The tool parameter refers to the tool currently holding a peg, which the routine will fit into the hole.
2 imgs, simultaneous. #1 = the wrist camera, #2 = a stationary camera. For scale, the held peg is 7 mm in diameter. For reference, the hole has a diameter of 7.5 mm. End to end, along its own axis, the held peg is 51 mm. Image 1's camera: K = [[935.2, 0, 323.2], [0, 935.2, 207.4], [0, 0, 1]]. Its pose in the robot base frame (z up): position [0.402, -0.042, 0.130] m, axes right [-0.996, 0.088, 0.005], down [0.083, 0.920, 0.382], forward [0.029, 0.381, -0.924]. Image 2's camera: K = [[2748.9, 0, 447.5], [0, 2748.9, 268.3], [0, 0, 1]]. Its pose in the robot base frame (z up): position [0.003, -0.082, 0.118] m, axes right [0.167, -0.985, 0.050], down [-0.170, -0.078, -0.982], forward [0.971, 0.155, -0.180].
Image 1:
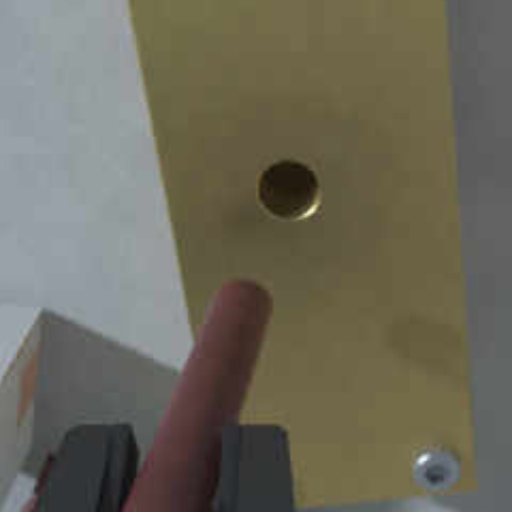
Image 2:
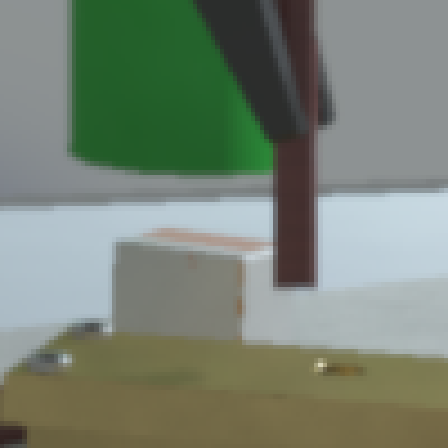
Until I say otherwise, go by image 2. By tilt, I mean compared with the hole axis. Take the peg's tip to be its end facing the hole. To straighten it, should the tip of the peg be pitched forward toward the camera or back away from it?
The tip should be pitched back away from the camera.

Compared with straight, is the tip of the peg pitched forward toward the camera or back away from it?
The tip is pitched forward toward the camera.

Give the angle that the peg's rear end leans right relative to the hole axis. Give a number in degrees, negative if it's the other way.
-2

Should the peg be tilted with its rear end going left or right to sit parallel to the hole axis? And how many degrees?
2 degrees right

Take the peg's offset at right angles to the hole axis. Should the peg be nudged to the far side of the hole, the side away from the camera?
No

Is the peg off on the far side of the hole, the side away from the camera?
Yes

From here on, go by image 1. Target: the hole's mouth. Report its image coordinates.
(288, 190)

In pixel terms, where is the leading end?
(243, 305)

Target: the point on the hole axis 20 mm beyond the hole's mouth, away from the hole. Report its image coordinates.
(282, 263)

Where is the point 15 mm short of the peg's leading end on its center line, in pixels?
(213, 387)

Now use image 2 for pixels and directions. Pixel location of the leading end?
(294, 287)

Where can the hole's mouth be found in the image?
(341, 369)

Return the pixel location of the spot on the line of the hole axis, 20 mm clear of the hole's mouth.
(347, 241)

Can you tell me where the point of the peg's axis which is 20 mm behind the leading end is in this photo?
(294, 159)

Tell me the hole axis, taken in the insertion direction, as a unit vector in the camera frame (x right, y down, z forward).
[-0.05, 0.98, 0.18]

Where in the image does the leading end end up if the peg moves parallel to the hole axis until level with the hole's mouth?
(291, 357)

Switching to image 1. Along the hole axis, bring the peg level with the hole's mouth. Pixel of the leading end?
(250, 262)

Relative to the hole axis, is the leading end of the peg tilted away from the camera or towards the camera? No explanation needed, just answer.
towards

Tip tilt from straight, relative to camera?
6° toward the camera.
